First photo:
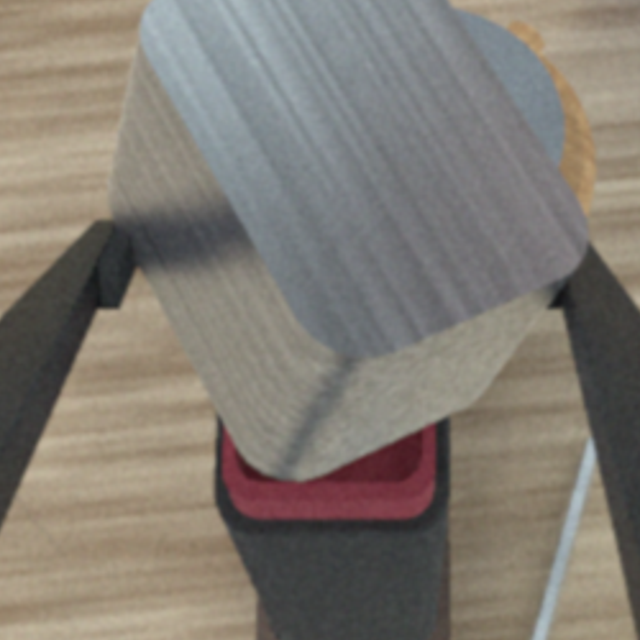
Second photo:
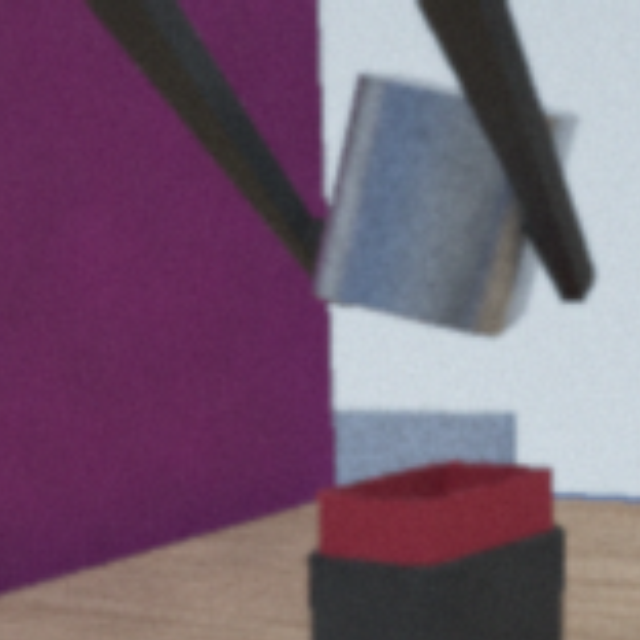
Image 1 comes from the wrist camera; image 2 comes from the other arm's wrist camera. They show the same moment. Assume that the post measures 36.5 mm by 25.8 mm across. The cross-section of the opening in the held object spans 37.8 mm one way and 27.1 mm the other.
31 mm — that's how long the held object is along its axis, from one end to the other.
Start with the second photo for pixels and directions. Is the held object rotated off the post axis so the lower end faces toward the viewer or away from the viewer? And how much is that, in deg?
away, 4°
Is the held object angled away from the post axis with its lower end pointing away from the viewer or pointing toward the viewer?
away
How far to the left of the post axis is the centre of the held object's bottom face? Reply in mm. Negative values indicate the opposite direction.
+1.9
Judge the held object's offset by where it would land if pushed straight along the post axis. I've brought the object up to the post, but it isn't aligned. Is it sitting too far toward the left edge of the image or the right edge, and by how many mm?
The left edge, 1.9 mm
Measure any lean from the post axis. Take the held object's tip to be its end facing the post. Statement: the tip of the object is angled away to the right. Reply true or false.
false
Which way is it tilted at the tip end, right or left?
left
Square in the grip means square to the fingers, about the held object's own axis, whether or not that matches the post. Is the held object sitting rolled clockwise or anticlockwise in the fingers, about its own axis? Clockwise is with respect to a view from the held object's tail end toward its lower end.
anticlockwise
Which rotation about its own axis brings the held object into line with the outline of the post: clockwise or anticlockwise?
clockwise
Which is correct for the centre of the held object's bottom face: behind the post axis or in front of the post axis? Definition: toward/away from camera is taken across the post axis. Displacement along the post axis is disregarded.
behind
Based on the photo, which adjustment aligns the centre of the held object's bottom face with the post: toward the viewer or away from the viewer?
toward
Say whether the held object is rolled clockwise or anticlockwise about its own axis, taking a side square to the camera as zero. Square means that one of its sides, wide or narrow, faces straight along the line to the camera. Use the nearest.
clockwise
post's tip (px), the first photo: (330, 356)
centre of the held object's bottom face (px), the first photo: (299, 278)
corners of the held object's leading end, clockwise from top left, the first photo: (85, 171), (329, 85), (512, 385), (265, 502)
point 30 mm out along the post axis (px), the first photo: (319, 270)
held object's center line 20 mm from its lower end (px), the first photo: (340, 187)
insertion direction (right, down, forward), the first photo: [0.00, 0.37, 0.93]
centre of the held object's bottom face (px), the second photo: (422, 303)
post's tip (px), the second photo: (435, 479)
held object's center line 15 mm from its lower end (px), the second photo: (446, 205)
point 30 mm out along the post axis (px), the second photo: (433, 290)
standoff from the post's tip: 28.0 mm
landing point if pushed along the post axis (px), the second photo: (424, 479)
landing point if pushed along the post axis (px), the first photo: (312, 357)
